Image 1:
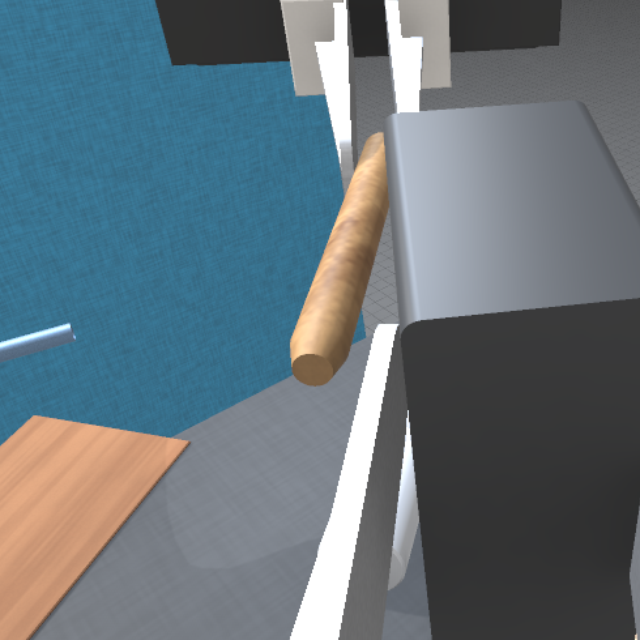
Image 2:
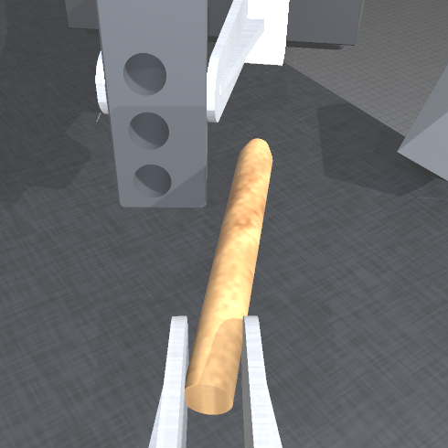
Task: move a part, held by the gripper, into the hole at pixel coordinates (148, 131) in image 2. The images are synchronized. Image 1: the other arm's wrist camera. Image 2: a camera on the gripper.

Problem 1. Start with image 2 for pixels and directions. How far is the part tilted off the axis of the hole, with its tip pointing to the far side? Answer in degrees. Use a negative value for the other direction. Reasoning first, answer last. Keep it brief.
If it were straight, the part would be seen about 27° from end-on
It's seen about 32° from end-on
Its tail end leans 32 - 27 = 5° to the far side, so its tip points to the near side
So: -5
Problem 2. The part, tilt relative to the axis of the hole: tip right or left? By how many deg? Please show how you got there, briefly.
Tip at (257, 148)
50 mm back along its center line: (232, 273)
If it were straight, that would be at (271, 259)
The difference has a component of 37.1 px left
At about 4.68 px/mm, that's 37.1 / 4.68 = 7.9 mm
Its tail end leans asin(7.9 / 50) = 9° that way, so its tip points right
So: 9° right
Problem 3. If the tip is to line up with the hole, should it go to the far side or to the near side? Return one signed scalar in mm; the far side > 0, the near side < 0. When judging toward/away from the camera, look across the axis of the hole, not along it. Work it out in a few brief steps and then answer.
Image 2: tip at (257, 148), hole at (148, 131)
Image 1: tip at (312, 370), hole at (506, 330)
Let g be the gap along the axis, d the offset away from image 2's camera, and s the offset to the right in image 2
s ≈ 30.0 mm
In image 2 it looks -2.0 mm out along the axis: 0.44 g + 0.88 d - 0.18 s = -2.0
In image 1 it looks 1.1 mm out along the axis: 0.67 g - 0.74 d + 0.11 s = 1.1
Solving: g = 0.6 mm, d = 3.5 mm
So: -3.5
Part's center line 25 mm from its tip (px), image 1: (341, 281)
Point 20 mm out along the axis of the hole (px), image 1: (488, 255)
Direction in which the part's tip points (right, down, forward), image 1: [0.00, 0.53, -0.85]
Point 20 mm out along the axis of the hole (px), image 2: (141, 167)
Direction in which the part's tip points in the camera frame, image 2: [0.15, -0.69, 0.71]
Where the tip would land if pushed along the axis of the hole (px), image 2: (257, 147)
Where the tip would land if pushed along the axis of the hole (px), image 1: (312, 373)
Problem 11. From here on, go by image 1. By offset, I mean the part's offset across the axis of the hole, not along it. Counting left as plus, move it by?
-29.8 mm
